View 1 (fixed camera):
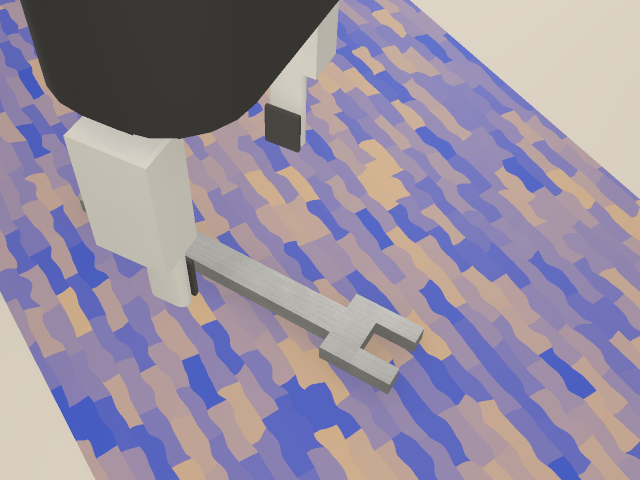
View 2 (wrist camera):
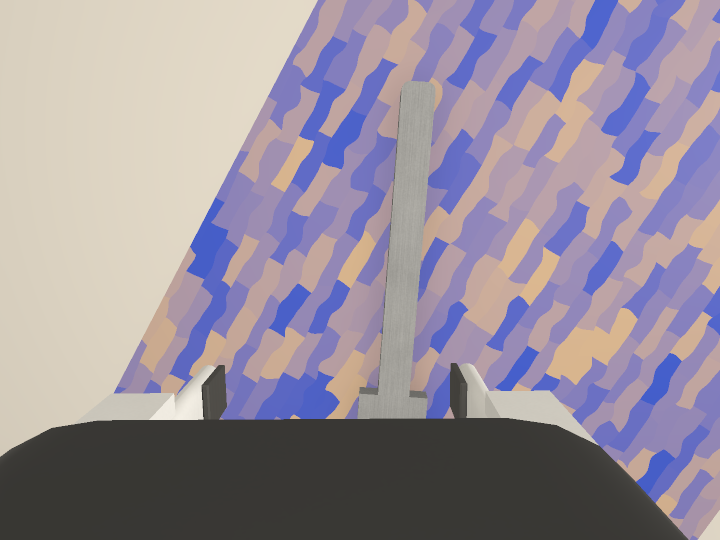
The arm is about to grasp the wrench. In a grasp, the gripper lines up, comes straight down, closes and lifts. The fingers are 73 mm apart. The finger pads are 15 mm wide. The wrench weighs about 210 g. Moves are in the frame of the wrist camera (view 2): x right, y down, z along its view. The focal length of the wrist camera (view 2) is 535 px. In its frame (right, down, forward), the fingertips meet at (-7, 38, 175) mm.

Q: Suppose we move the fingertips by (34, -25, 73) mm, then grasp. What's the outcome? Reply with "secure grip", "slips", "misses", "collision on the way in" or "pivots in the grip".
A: misses

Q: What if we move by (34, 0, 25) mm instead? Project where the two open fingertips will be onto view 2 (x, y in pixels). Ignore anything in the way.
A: (334, 371) and (531, 370)

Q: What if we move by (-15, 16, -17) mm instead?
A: (161, 453) and (409, 451)

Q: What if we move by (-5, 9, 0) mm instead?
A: (212, 414) and (435, 413)
